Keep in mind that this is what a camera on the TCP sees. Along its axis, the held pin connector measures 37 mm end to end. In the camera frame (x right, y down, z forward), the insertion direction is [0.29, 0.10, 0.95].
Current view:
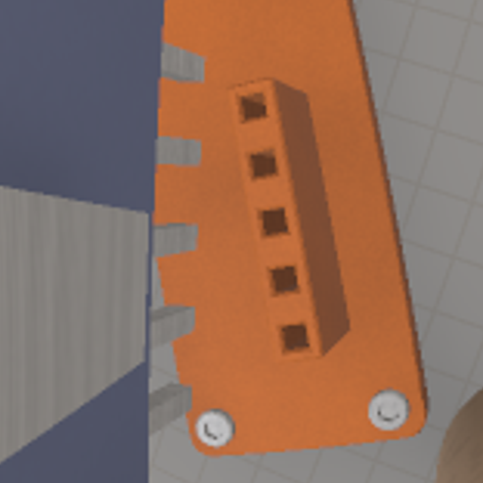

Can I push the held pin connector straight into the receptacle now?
No. Turn the held pin connector 13.2 deg anticlockwise, as seen from its rear end. Then guide it straight in.
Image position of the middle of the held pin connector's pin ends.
[185, 236]
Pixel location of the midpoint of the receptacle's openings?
[273, 221]
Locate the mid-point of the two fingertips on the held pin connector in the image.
[25, 267]
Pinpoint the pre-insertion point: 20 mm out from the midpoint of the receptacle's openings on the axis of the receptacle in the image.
[222, 229]
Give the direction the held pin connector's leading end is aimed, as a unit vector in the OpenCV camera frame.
[0.31, 0.10, 0.94]
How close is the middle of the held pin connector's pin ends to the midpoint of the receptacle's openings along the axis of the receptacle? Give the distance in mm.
31.0 mm
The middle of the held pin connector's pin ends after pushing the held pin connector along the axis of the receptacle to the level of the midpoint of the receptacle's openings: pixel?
[275, 221]
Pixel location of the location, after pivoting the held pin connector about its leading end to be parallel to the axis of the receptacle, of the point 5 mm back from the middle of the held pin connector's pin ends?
[164, 239]
